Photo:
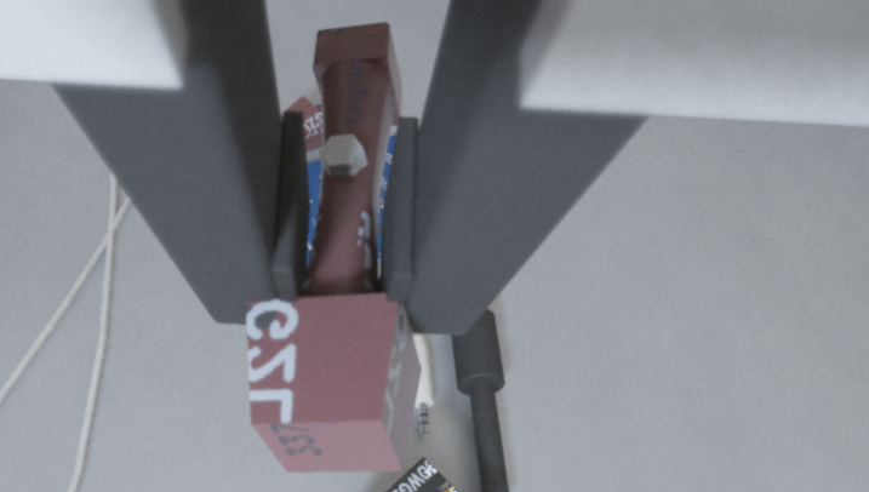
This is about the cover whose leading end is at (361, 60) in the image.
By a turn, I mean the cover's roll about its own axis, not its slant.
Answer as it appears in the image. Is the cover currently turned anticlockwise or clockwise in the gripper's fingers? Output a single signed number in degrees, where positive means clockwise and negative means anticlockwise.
-14
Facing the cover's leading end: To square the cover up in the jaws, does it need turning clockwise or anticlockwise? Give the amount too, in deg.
14° anticlockwise
